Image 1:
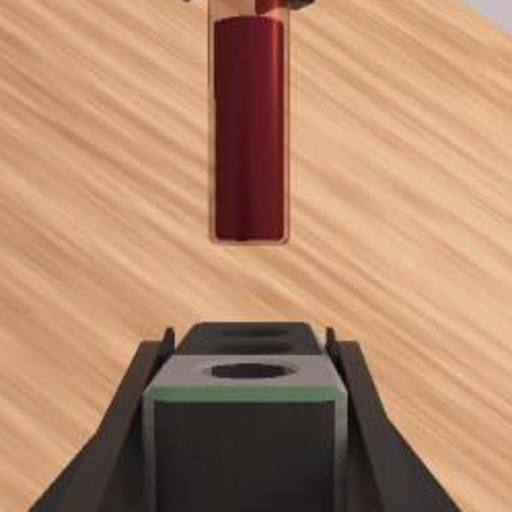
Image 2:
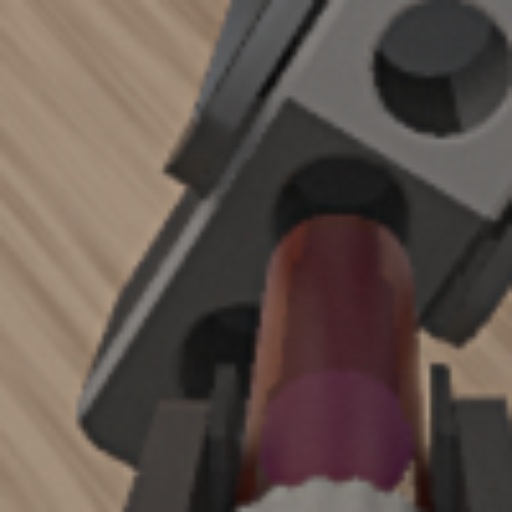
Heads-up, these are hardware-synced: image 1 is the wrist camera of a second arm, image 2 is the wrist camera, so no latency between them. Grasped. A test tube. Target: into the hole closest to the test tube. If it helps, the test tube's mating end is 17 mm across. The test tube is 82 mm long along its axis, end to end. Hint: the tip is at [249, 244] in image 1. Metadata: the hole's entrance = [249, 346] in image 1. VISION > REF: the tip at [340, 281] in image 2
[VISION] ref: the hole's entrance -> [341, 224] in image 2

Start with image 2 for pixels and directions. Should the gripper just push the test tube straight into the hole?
Yes. It's lined up and straight, so push it straight in.
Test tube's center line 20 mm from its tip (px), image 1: [249, 148]
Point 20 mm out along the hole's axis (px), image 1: [249, 252]
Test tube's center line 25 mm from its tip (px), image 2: [338, 360]
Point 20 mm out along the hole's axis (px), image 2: [340, 274]
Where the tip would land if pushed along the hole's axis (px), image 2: [341, 225]
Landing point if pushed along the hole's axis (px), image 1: [249, 346]
